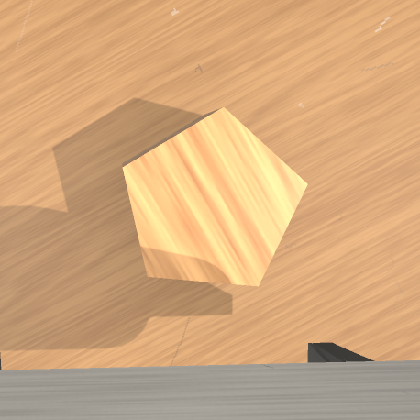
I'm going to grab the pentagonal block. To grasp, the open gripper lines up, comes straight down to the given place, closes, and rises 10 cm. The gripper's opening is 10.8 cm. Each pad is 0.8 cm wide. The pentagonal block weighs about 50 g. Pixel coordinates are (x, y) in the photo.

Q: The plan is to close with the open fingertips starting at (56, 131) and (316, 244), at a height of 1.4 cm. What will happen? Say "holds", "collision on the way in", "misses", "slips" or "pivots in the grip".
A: holds
